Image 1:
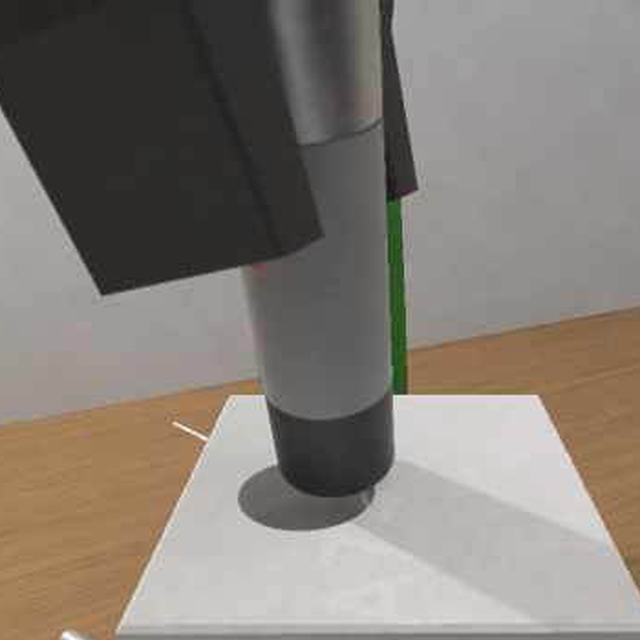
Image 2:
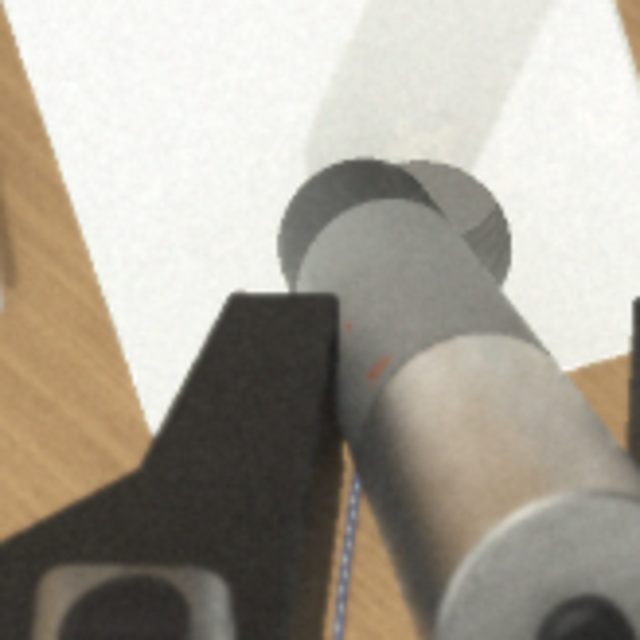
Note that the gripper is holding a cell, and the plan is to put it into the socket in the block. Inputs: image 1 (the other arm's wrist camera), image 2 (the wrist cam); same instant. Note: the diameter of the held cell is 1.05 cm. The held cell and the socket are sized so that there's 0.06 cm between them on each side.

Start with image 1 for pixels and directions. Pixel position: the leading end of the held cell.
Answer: [336, 457]

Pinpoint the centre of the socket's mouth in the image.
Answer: [306, 491]

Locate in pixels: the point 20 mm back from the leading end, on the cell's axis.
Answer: [313, 254]

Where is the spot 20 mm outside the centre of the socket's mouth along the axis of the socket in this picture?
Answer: [293, 258]

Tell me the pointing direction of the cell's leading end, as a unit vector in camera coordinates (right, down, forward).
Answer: [0.04, 0.74, 0.68]

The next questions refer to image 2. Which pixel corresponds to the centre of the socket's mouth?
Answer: [422, 247]

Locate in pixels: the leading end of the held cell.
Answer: [357, 236]

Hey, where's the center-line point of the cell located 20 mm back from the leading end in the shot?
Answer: [427, 363]

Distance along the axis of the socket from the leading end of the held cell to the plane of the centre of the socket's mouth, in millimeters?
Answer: 1 mm

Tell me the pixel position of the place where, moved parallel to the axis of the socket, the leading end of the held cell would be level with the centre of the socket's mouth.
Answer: [359, 228]

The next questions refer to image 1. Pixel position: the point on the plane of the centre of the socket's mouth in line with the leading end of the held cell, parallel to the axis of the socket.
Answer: [337, 471]

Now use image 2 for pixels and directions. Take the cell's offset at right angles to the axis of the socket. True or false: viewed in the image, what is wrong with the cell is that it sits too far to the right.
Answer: False

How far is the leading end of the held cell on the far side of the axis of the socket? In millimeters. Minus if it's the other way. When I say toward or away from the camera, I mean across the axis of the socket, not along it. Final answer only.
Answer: -1

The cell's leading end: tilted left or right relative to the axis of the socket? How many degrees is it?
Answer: 15° left

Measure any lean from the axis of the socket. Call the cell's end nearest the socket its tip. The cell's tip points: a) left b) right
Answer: a

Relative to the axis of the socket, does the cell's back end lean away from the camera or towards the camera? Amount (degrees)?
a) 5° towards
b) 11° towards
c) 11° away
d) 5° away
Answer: a

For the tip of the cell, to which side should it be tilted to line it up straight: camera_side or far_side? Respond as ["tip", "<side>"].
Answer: ["tip", "camera_side"]
